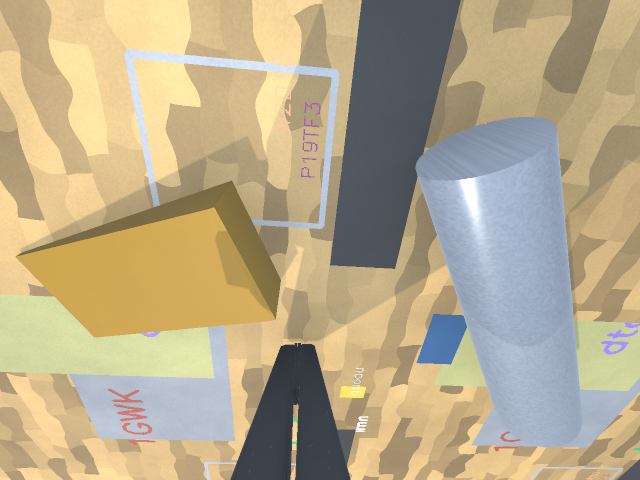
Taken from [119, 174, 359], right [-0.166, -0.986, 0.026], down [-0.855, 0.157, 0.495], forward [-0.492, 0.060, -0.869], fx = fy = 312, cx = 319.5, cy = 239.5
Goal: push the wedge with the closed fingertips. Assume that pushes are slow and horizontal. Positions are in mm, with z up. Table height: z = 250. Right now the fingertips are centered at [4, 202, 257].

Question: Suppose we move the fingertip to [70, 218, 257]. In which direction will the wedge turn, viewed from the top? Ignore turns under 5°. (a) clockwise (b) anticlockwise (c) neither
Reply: b

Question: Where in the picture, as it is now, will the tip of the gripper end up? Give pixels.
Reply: [219, 234]

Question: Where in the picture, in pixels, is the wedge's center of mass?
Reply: [174, 270]
